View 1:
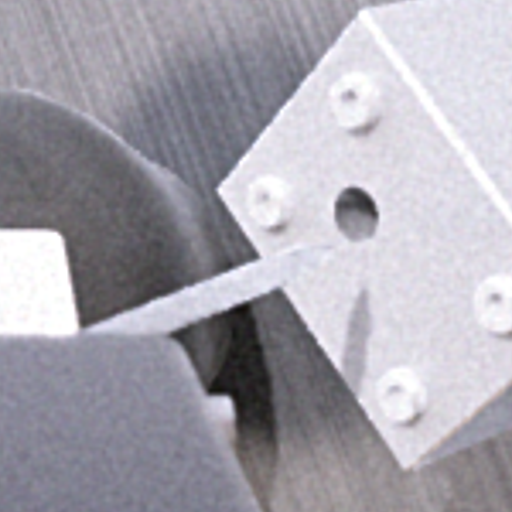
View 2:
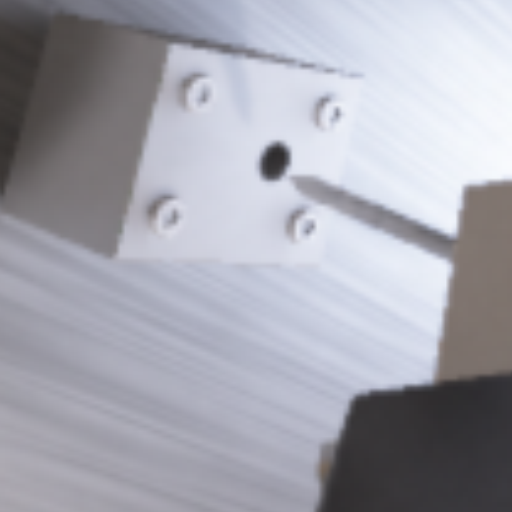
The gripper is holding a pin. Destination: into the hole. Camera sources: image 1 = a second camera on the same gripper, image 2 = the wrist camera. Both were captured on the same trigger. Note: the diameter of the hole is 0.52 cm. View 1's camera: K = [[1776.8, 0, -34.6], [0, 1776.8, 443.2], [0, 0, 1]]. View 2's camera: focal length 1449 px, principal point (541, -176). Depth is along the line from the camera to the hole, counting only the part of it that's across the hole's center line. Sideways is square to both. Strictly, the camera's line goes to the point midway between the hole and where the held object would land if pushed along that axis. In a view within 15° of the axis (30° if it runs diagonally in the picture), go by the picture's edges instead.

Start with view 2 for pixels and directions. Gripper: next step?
Swing the pin's back end 3.7 degrees up in the image and 4.2 degrees away from the camera, pivoting on its tip. Move the pin 0.001 m up in the image and 0.003 m away from the camera. Then slide it straight in.
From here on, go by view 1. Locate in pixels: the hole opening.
(355, 214)
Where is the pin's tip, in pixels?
(332, 248)
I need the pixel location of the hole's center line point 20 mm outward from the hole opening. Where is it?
(196, 262)
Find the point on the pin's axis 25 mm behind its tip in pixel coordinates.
(142, 325)
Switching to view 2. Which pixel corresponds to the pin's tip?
(289, 177)
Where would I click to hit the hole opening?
(274, 161)
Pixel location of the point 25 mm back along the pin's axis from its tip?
(421, 236)
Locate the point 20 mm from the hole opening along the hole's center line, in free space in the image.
(385, 196)
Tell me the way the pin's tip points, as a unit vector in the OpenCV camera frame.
[-0.71, -0.09, 0.70]
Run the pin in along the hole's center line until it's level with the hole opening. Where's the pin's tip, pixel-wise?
(256, 166)
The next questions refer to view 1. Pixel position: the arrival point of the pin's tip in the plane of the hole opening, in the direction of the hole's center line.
(378, 233)
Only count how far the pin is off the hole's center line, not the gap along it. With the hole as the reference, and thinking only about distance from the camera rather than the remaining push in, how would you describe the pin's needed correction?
Further from the camera
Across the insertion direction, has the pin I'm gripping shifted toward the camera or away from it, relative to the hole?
It has shifted toward the camera.
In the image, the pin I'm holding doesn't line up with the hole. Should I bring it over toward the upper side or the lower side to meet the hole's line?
upper
